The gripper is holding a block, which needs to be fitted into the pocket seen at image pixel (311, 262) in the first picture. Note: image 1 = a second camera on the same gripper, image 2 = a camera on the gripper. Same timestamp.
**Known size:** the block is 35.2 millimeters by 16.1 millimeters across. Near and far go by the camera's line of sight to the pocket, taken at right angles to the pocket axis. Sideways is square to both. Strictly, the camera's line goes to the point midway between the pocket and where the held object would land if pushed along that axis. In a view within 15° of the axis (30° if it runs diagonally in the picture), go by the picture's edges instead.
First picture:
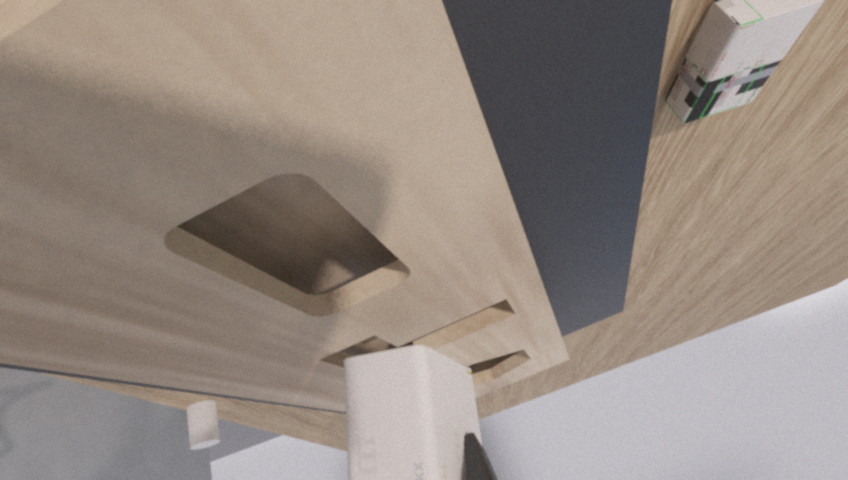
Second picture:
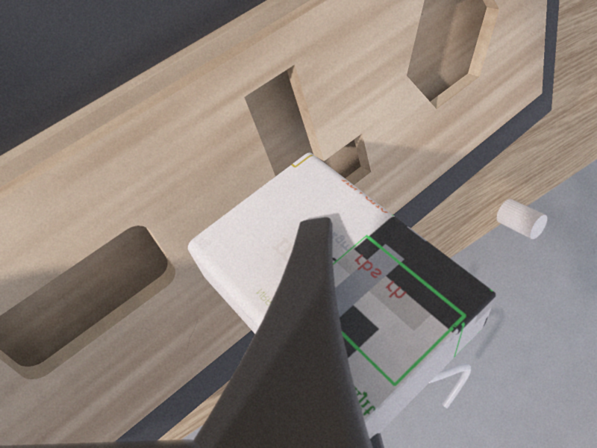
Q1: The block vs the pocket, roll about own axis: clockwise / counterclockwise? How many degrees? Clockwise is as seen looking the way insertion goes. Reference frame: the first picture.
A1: 1 degree counterclockwise
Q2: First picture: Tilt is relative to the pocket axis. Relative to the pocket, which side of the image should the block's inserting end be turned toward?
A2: Left
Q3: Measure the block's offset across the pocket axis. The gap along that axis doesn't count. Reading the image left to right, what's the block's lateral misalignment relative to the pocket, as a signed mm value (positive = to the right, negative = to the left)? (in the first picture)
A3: +11.8 mm
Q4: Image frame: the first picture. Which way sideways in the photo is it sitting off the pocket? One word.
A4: right
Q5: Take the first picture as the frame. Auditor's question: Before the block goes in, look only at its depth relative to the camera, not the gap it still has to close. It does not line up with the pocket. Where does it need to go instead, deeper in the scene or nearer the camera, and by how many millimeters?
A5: Nearer the camera, 38.7 mm
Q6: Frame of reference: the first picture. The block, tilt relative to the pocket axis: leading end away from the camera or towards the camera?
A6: Towards
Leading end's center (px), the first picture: (414, 364)
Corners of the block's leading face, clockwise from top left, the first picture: (339, 358), (422, 342), (472, 368), (409, 379)
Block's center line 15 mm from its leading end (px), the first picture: (422, 441)
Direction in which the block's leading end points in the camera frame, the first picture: [-0.11, -0.90, 0.41]
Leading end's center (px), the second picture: (258, 215)
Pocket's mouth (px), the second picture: (87, 302)
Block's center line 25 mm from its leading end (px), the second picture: (332, 284)
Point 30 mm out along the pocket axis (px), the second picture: (141, 394)
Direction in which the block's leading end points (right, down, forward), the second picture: [-0.65, -0.57, 0.51]
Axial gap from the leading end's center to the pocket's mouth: 8.5 mm
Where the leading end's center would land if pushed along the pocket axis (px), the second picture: (239, 200)
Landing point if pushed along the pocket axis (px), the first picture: (402, 327)
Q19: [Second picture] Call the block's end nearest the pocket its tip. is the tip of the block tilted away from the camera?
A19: no
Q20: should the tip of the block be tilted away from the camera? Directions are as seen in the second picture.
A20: yes
